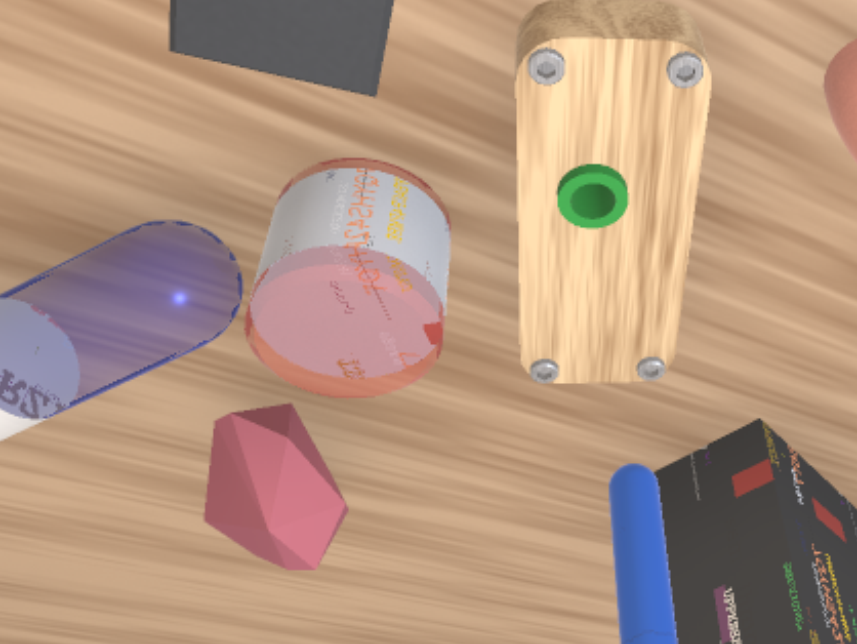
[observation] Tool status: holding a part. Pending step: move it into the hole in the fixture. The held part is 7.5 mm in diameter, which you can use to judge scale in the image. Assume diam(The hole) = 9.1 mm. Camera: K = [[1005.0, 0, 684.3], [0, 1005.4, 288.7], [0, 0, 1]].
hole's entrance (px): [593, 201]
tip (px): [631, 468]
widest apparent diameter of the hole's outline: 46 px
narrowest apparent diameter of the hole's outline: 36 px
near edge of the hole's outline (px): [591, 183]
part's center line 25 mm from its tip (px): [646, 621]
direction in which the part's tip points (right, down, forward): [-0.12, -0.69, 0.72]
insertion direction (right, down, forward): [-0.12, -0.69, 0.72]
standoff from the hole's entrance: 66.3 mm
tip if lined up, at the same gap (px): [616, 473]
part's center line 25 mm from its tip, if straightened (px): [646, 621]
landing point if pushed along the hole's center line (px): [604, 196]
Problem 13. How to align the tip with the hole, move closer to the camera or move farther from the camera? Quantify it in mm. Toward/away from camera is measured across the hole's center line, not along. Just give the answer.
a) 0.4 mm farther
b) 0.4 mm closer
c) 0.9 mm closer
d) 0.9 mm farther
d
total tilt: 0°
